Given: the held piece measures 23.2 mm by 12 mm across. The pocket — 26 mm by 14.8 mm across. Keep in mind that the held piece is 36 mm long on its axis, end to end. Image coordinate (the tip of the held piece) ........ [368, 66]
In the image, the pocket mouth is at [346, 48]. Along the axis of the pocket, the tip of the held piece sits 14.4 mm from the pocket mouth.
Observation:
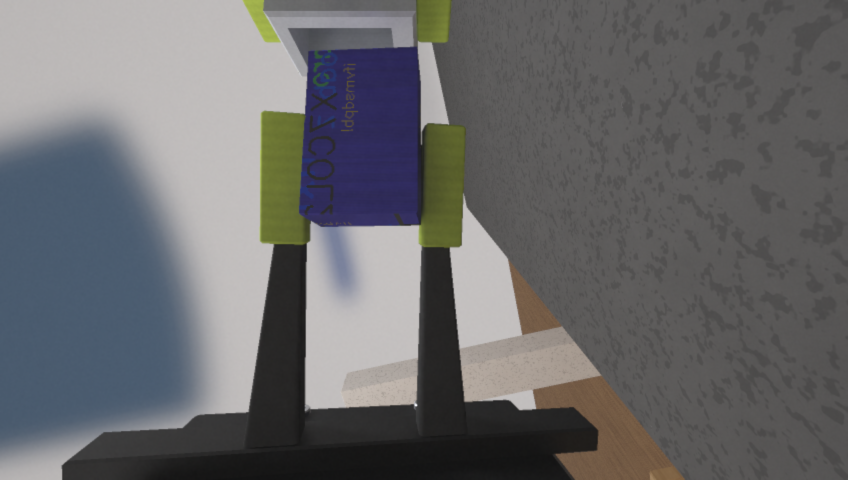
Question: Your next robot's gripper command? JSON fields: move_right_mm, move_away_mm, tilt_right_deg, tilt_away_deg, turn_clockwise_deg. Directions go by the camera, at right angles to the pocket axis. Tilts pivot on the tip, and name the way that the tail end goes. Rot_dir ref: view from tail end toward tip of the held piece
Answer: {"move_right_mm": -5.6, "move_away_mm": 14.2, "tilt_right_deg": 0, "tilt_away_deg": 1, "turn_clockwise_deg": 3}
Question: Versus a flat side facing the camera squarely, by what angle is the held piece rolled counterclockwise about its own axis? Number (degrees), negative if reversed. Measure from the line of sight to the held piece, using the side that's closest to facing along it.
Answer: 13
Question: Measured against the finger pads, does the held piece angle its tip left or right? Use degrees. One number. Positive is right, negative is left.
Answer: 0
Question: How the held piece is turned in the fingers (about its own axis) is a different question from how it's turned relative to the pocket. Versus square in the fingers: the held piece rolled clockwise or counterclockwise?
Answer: Counterclockwise
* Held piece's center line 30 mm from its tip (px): [365, 193]
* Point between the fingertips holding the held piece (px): [368, 122]
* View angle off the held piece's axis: 54°
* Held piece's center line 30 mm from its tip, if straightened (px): [365, 193]
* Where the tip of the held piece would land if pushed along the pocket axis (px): [370, 10]
